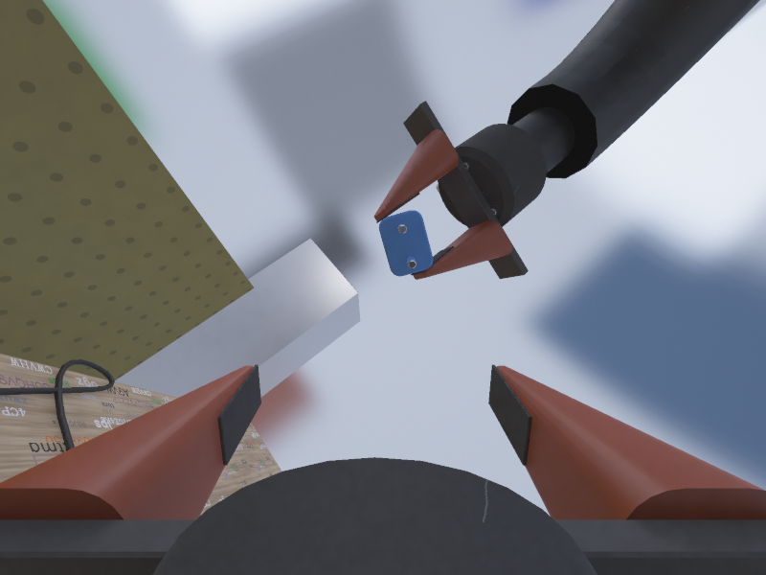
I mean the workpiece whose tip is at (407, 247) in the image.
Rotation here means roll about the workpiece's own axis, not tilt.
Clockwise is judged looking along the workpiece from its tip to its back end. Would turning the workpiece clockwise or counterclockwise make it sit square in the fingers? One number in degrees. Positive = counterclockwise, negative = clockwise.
18
